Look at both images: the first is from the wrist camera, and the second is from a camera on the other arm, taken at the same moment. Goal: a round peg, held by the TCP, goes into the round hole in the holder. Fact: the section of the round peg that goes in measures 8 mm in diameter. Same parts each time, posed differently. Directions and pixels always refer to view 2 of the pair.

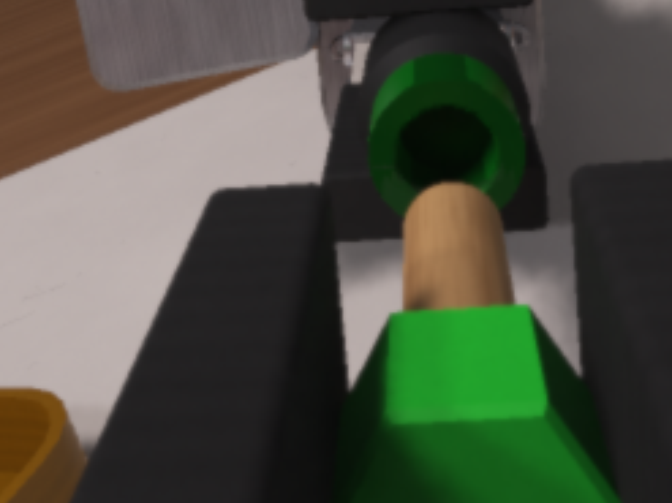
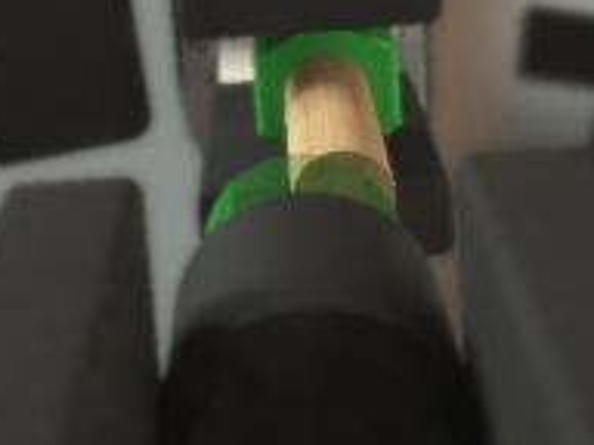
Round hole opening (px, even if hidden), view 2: x=303, y=247
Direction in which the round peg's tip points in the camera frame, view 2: [-0.02, 0.16, -0.99]

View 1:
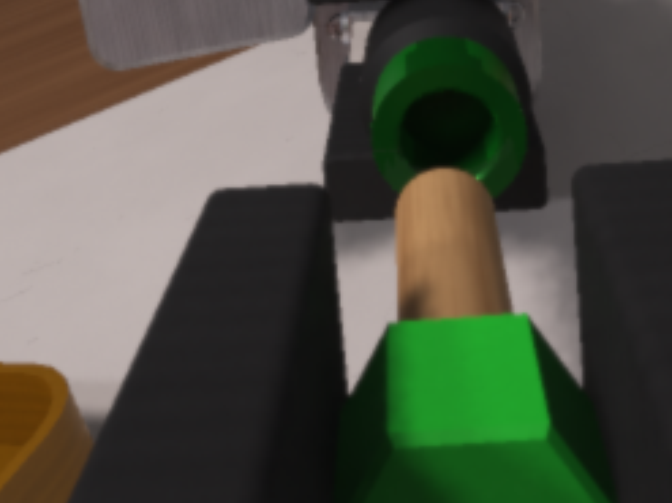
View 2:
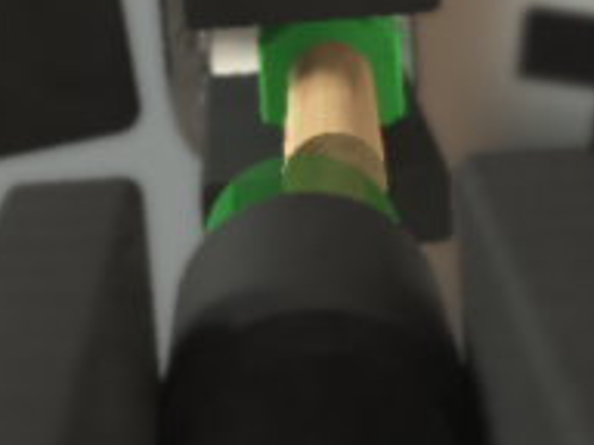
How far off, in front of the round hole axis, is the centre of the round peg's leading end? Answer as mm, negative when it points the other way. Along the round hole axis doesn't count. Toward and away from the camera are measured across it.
0.8
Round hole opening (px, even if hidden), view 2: x=303, y=247
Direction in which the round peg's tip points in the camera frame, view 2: [-0.06, 0.15, -0.99]

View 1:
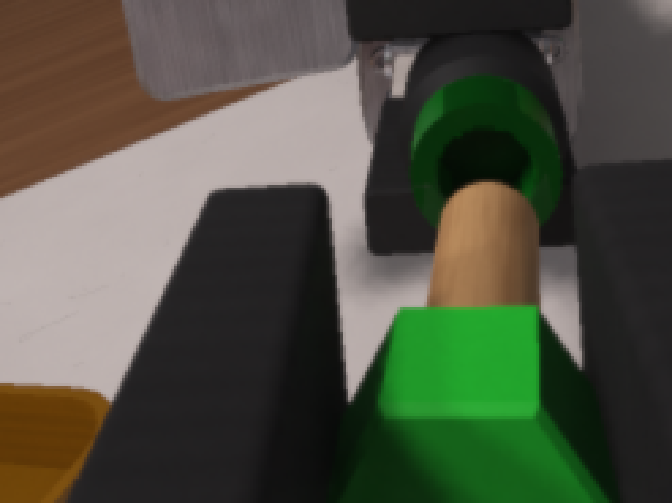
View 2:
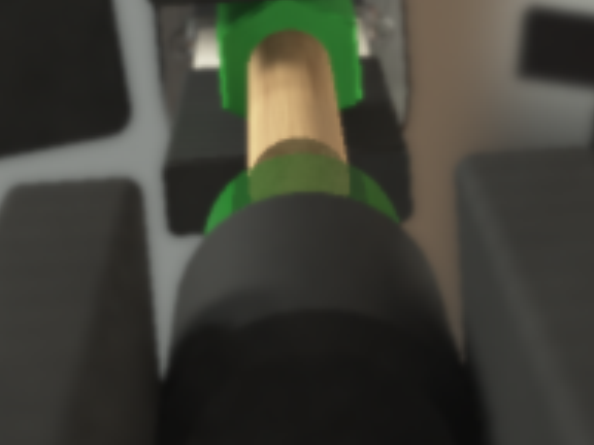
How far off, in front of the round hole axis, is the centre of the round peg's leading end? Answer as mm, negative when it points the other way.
0.0
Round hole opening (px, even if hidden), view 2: x=303, y=247
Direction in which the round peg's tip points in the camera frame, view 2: [-0.02, 0.22, -0.98]

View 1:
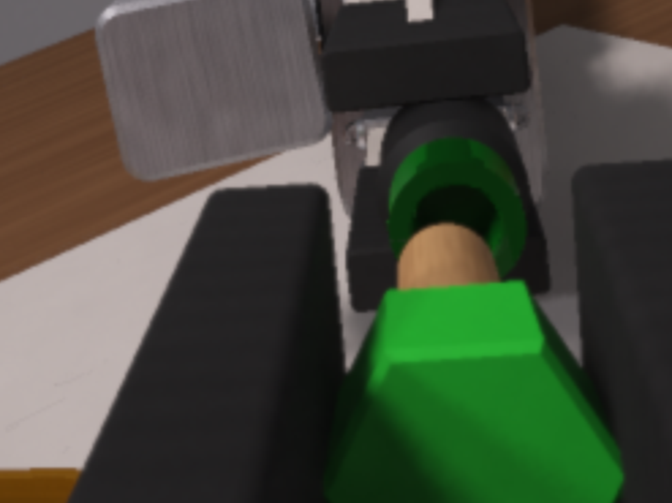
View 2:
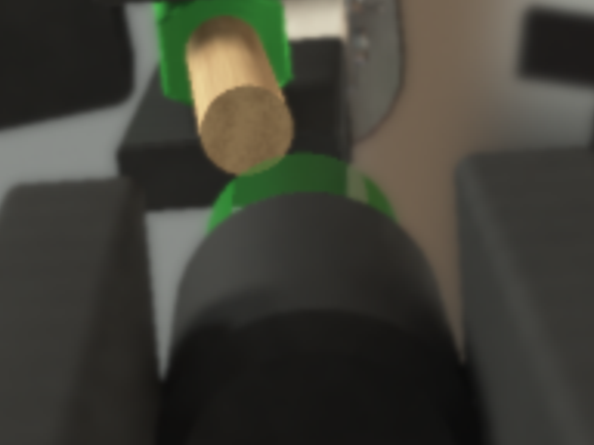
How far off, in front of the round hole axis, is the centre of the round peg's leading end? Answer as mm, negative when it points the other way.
1.0
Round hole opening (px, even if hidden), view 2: x=303, y=247
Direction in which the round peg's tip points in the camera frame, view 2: [0.08, 0.13, -0.99]

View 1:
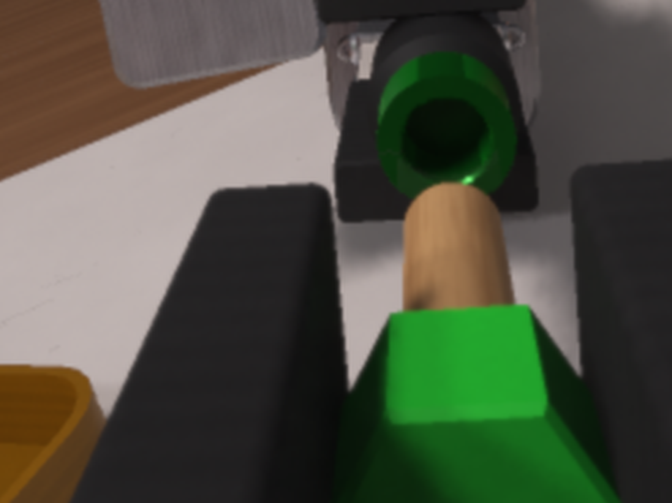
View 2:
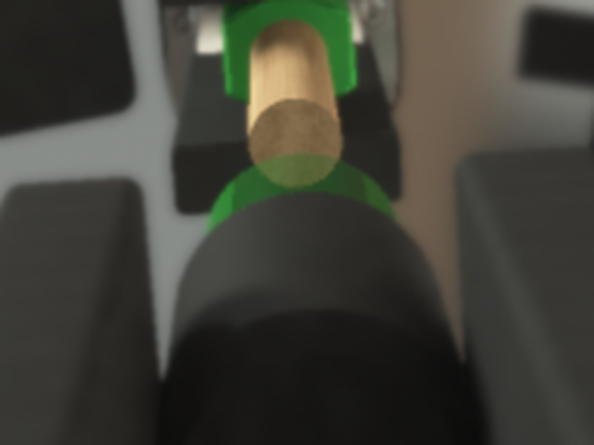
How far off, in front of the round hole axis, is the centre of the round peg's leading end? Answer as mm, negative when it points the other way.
0.0
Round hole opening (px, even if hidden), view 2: x=303, y=247
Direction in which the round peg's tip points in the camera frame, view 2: [-0.02, 0.16, -0.99]
